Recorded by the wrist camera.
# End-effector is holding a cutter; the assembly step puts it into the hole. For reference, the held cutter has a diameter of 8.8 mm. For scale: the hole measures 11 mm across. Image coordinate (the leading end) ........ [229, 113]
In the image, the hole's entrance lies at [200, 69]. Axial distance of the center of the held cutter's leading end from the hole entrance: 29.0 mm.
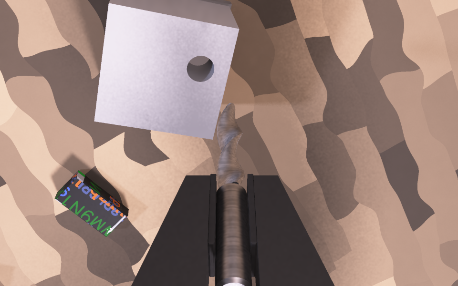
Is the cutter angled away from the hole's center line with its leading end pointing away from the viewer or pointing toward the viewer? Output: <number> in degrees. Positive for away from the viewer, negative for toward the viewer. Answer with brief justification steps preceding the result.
Leading end at [229, 113]
50 mm back along its center line: [231, 209]
If it were straight, that would be at [248, 189]
The difference has a component of 17.0 px away from the viewer
At about 2.99 px/mm, that's 17.0 / 2.99 = 5.7 mm
Its tail end leans asin(5.7 / 50) = 7° that way, so its leading end points toward the viewer
Answer: -7
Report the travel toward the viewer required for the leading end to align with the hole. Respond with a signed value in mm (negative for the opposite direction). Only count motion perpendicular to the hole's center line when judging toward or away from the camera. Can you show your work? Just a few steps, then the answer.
Leading end at [229, 113], hole at [200, 69]
Gap along the axis ≈ 29.0 mm
Pushed straight in, it lands at [221, 83]
Its miss has a component of 18.4 px away from the viewer
Scale that way ≈ 2.33 px/mm
Offset = 18.4 / 2.33 = 7.9 mm
Answer: 7.9
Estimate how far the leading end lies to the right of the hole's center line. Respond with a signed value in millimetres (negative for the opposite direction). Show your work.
Leading end at [229, 113], hole at [200, 69]
Gap along the axis ≈ 29.0 mm
Pushed straight in, it lands at [221, 83]
Its miss has a component of 17.8 px to the right
Scale that way ≈ 2.48 px/mm
Offset = 17.8 / 2.48 = 7.2 mm
Answer: 7.2
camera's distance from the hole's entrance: 20.9 cm
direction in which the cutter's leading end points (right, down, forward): [-0.01, -0.58, 0.81]
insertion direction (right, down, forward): [-0.10, -0.47, 0.88]
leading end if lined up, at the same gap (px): [205, 97]
